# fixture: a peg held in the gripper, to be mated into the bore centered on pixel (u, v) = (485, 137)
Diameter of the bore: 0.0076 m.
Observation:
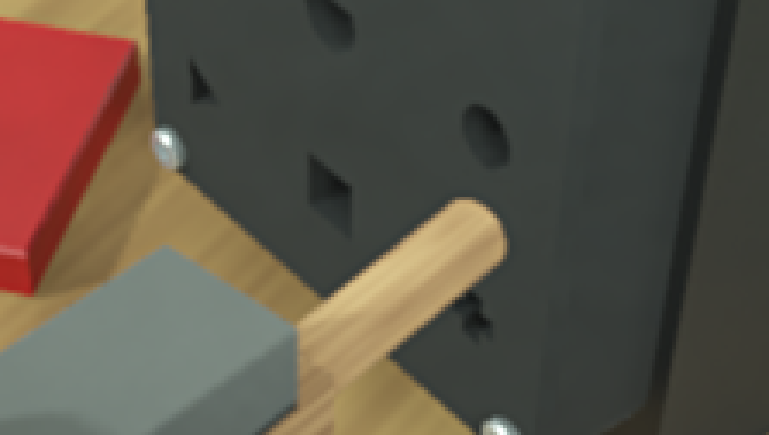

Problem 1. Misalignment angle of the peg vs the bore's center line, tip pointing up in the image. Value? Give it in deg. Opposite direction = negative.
7
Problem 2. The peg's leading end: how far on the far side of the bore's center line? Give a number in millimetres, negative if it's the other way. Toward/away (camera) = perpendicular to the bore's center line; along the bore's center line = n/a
-12
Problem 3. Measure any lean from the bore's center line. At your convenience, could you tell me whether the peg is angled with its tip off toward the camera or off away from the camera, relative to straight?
Away
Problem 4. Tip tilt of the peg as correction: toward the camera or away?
As correction, the tip should be tilted 7° toward the camera.
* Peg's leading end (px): (481, 228)
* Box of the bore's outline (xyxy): [461, 103, 510, 171]
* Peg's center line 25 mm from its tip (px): (309, 365)
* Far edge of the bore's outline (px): (469, 147)
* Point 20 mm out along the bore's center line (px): (335, 220)
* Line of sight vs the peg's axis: 52°
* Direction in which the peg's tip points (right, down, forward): [0.67, -0.58, 0.46]
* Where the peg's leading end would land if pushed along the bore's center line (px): (576, 173)
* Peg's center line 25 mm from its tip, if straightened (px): (277, 344)
